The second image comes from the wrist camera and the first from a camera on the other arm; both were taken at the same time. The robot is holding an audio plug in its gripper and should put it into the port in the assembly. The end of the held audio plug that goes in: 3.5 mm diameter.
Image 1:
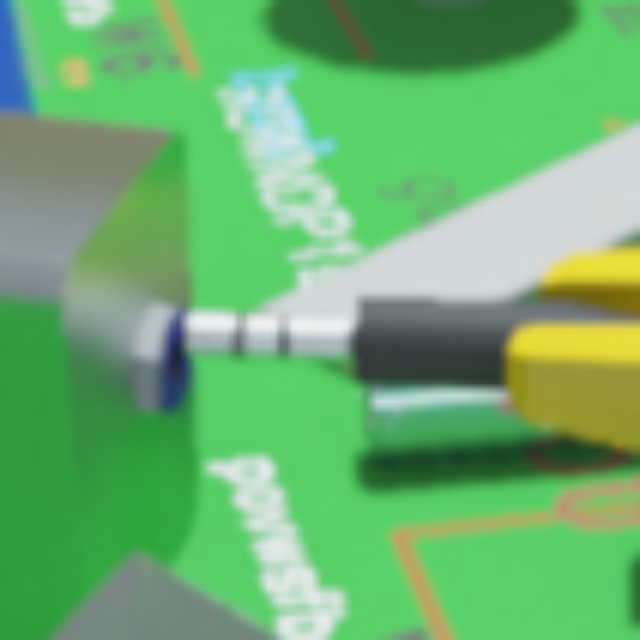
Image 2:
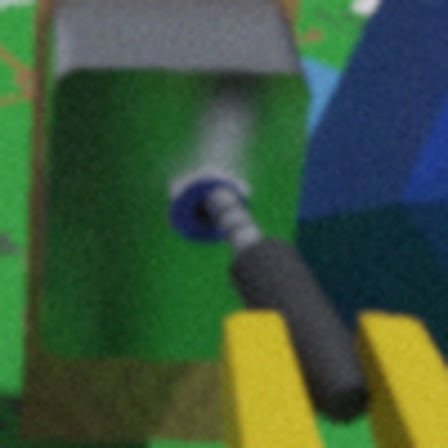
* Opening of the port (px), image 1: [176, 361]
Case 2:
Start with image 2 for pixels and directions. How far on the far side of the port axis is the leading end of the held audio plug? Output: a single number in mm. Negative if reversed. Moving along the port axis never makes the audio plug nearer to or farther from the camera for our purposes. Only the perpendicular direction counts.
-1.7
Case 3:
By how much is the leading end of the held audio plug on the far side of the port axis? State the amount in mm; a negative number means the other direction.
-1.7
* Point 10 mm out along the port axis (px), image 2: [218, 259]
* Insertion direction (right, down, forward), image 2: [-0.02, -0.55, 0.84]
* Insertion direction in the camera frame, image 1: [-0.95, -0.16, 0.26]
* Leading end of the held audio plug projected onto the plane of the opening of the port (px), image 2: [218, 196]
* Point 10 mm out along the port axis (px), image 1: [293, 377]
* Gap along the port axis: 0.4 mm
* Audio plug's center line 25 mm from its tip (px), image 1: [490, 345]
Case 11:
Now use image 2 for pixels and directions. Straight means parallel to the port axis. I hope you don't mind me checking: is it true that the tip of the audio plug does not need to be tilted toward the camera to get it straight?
Yes
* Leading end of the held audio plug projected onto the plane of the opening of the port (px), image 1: [179, 334]
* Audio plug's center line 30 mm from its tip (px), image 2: [317, 357]
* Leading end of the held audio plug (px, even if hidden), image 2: [219, 198]
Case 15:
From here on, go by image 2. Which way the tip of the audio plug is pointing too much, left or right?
It points too much to the left.
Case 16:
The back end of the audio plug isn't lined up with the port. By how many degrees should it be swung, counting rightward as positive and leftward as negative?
-12°
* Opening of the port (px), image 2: [208, 211]
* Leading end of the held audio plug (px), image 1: [183, 334]
